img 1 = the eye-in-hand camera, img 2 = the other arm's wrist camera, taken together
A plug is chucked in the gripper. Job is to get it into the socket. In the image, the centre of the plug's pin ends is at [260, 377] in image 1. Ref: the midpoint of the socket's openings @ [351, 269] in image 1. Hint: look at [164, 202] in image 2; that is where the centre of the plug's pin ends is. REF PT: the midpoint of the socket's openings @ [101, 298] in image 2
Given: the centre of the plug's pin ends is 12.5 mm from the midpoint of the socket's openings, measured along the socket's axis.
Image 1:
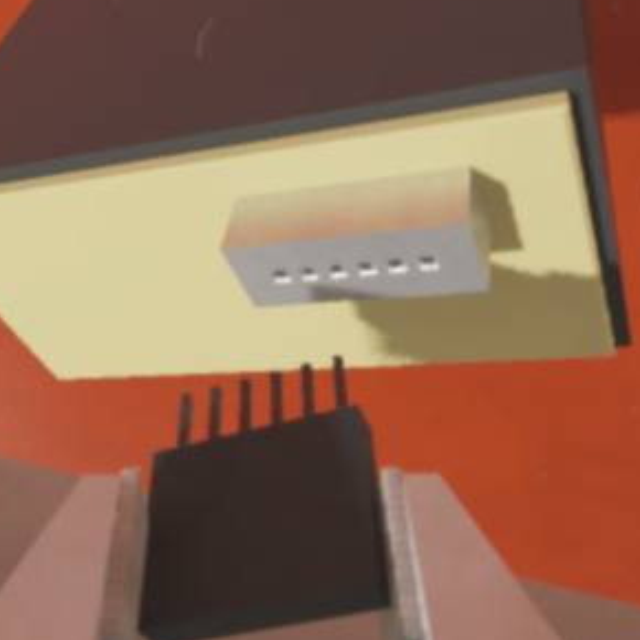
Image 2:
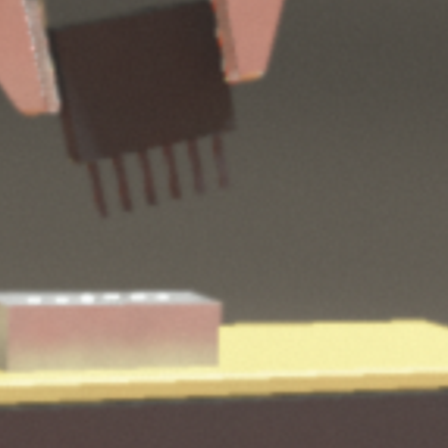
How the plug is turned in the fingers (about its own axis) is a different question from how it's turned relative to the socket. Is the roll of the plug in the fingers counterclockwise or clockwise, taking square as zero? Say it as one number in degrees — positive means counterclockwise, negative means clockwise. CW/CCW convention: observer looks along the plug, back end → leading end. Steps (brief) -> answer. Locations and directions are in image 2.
Across its leading end, its midline runs from [99, 217] to [228, 186]
Square in the fingers, that would run from [94, 213] to [234, 190]
So it's rolled about 22° counterclockwise
Final answer: 22
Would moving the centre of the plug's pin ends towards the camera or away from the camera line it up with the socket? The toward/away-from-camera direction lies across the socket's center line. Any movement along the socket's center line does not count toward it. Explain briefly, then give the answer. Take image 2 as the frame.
Image 2: leading end at [164, 202], socket at [101, 298]
Image 1: leading end at [260, 377], socket at [351, 269]
Let g be the gap along the axis, d the offset away from image 2's camera, and s the offset to the right in image 2
s ≈ 7.8 mm
In image 2 it looks 13.0 mm out along the axis: 0.99 g + 0.12 d = 13.0
In image 1 it looks 13.1 mm out along the axis: 0.78 g + 0.63 d + 0.02 s = 13.1
Solving: g = 12.5 mm, d = 5.0 mm
Final answer: Towards
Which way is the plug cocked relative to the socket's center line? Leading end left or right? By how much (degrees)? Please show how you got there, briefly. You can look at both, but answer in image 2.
Leading end at [164, 202]
20 mm back along its center line: [136, 51]
If it were straight, that would be at [169, 48]
The difference has a component of 32.7 px left
At about 7.85 px/mm, that's 32.7 / 7.85 = 4.2 mm
Its back end leans asin(4.2 / 20) = 12° that way, so its leading end points right
Final answer: Right, 12 degrees
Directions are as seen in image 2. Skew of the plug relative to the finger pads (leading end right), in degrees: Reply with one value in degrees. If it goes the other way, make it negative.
0
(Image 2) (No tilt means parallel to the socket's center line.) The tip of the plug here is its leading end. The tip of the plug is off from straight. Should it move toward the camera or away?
toward
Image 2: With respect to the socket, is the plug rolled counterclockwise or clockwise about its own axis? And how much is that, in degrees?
0 degrees
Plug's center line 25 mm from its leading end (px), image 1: [261, 619]
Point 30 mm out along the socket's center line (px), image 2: [106, 65]
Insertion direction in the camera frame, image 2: [-0.06, 0.98, 0.18]
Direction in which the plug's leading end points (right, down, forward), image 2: [0.13, 0.94, 0.31]
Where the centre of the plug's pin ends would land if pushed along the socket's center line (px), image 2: [162, 296]
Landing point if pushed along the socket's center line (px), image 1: [282, 286]
